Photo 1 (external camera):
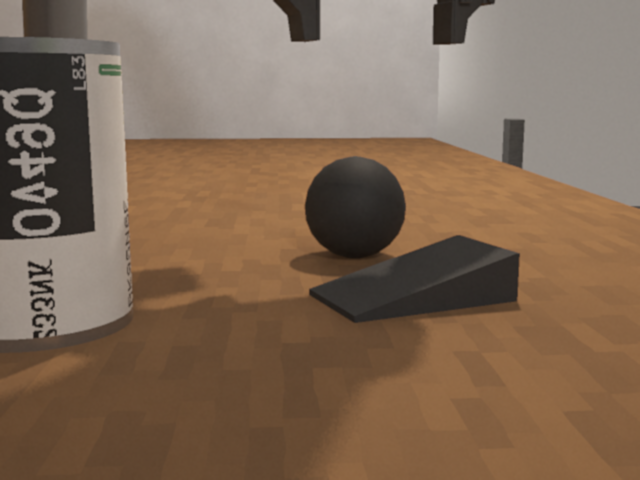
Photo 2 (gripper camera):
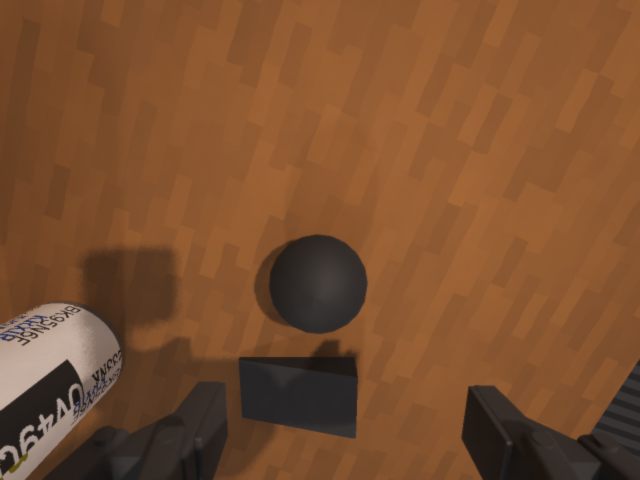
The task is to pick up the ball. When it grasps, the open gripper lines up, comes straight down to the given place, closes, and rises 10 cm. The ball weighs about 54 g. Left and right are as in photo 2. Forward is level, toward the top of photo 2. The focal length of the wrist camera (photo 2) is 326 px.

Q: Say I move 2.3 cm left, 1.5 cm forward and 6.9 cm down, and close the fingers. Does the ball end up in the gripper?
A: No.

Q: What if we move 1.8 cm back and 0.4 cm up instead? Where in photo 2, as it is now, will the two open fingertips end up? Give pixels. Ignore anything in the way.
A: [227, 464] and [463, 467]
